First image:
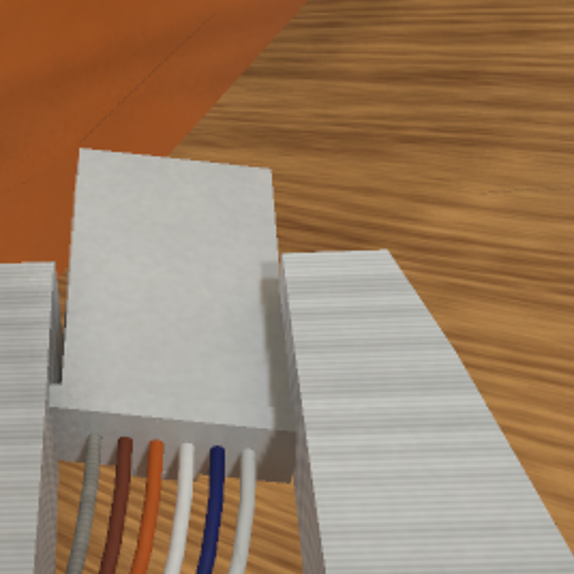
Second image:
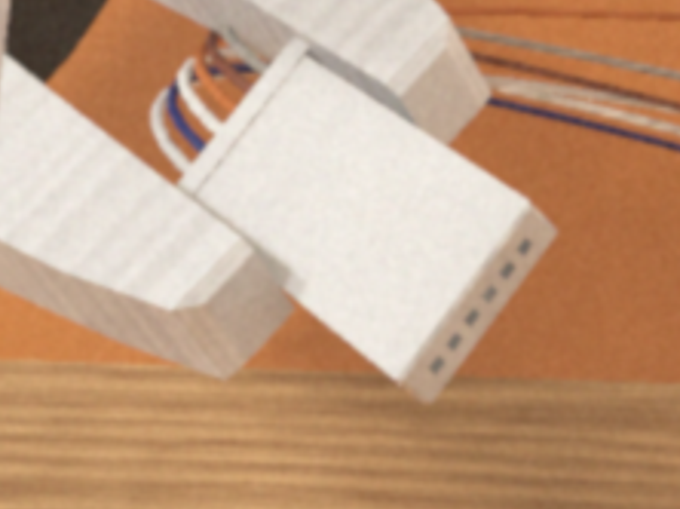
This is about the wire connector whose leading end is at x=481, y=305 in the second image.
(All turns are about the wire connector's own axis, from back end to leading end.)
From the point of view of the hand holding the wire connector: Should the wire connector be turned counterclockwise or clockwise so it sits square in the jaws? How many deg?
counterclockwise, 10°
